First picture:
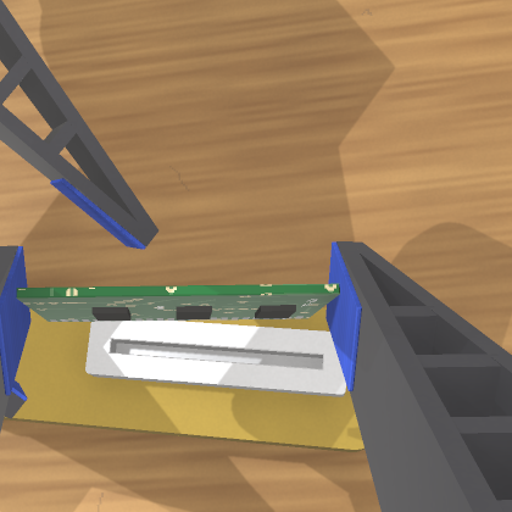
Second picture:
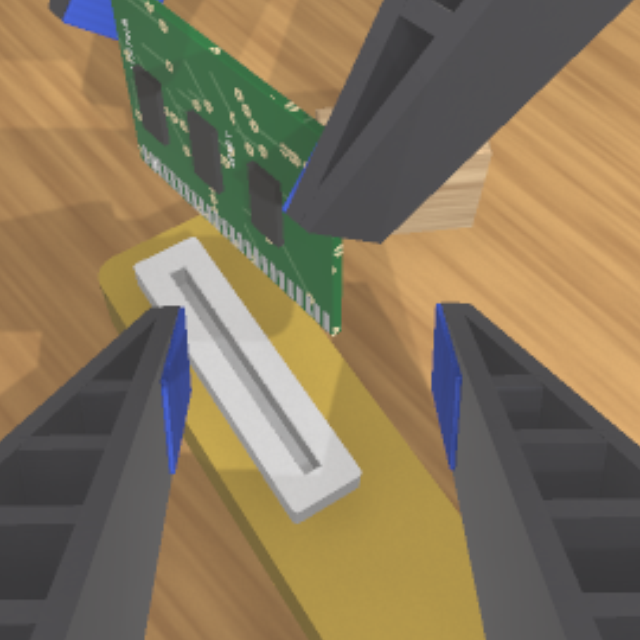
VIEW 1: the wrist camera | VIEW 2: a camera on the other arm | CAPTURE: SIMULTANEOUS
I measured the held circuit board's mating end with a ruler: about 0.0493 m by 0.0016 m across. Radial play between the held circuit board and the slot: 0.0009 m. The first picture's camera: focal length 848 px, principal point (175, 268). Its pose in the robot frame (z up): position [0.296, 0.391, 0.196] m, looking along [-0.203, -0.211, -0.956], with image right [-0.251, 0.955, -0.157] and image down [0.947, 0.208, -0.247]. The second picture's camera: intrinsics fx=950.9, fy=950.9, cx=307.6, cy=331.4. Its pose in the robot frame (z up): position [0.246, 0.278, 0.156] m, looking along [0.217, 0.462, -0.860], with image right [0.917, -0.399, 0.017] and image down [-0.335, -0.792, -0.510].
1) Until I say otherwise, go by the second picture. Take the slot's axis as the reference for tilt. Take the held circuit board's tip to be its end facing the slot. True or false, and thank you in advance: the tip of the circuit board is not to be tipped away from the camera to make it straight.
False

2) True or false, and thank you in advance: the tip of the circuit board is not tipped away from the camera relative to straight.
True

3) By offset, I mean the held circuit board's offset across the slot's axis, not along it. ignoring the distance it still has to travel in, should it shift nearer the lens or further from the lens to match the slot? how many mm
further from the lens, 2 mm

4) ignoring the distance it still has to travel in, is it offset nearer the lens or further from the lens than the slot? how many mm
nearer the lens, 2 mm

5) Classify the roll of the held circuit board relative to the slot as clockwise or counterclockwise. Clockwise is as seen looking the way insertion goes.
counterclockwise

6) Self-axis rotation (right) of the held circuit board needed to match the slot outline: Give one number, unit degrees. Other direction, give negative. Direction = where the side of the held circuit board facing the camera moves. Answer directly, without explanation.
-6

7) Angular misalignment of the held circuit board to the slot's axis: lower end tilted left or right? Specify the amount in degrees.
1° right
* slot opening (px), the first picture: (214, 353)
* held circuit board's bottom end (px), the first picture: (178, 316)
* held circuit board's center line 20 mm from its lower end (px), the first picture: (178, 302)
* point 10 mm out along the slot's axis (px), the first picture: (209, 346)
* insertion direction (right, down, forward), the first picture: [0.16, 0.25, 0.96]
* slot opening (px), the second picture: (240, 363)
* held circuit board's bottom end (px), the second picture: (232, 238)
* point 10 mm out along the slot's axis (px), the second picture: (238, 336)
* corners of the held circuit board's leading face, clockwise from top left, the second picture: (142, 161), (151, 157), (338, 329), (330, 335)
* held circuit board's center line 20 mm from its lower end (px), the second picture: (221, 131)
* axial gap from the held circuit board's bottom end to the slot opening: 43 mm
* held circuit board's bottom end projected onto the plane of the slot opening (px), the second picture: (244, 372)
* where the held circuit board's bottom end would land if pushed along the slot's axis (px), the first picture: (206, 350)

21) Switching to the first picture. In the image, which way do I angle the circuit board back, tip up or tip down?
Tip down

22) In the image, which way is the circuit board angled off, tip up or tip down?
Tip up

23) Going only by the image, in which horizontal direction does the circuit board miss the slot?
Leftward
